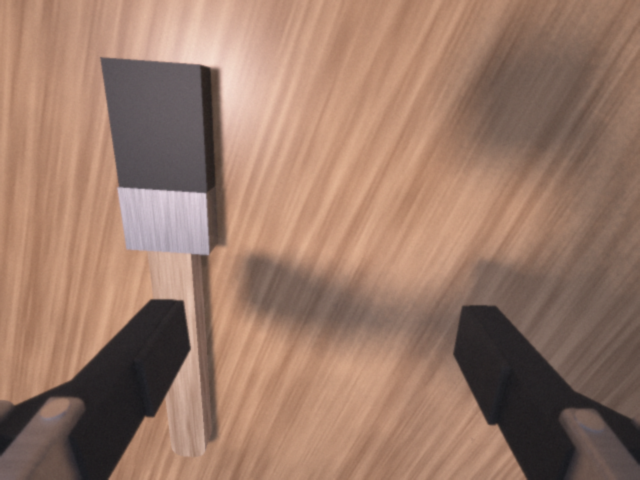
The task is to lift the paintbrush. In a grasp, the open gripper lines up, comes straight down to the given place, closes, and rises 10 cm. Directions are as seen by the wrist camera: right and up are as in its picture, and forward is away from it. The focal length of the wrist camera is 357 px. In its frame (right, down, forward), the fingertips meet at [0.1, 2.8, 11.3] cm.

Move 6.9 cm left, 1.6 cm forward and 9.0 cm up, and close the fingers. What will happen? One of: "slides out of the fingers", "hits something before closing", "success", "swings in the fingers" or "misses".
success
